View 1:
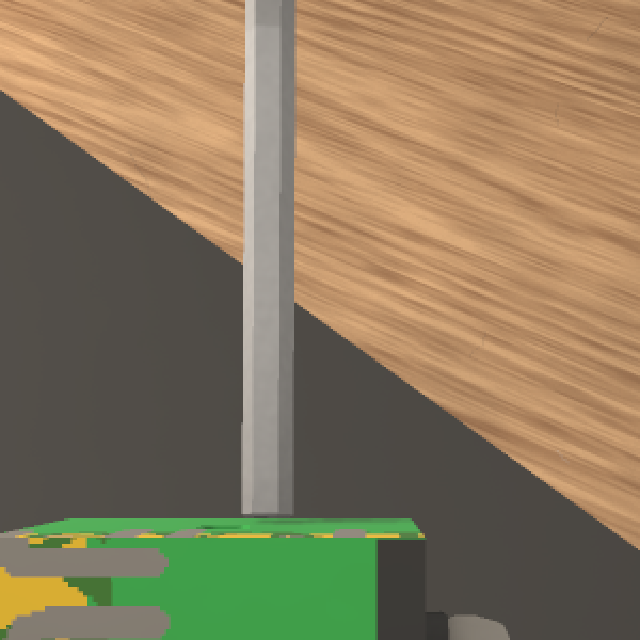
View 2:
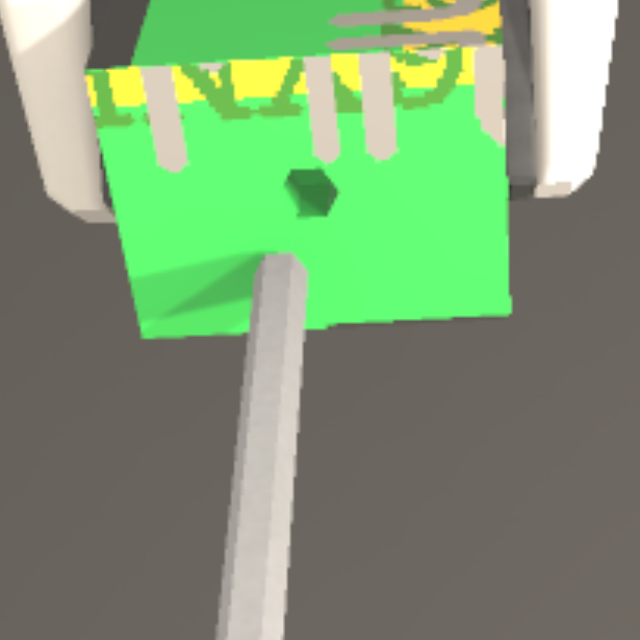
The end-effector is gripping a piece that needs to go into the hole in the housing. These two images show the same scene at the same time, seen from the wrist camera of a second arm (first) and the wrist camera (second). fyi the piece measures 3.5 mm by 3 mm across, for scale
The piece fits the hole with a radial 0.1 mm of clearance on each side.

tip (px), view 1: [267, 517]
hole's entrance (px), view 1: [223, 527]
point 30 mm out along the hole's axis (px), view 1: [217, 32]
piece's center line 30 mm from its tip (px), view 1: [270, 78]
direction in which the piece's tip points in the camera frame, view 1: [0.00, 1.00, -0.02]
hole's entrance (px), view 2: [309, 193]
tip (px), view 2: [281, 270]
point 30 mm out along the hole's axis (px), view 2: [276, 507]
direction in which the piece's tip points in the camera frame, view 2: [0.00, -0.76, 0.65]
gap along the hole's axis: 0 mm
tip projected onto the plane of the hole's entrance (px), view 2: [282, 268]
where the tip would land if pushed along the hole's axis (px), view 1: [267, 522]
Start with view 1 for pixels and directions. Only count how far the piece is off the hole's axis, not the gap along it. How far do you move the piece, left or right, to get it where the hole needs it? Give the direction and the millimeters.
3 mm left
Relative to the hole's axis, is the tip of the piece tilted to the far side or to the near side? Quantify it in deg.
near side, 6°
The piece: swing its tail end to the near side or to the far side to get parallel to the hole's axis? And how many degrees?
near side, 6°
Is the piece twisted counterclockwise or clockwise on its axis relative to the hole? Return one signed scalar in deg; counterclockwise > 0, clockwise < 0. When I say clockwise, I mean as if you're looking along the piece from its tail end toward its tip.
-1
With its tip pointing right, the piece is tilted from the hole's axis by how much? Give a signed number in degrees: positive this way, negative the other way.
-1
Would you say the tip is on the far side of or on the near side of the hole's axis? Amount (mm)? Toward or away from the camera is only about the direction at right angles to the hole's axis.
far side, 5 mm
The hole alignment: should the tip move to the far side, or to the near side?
near side
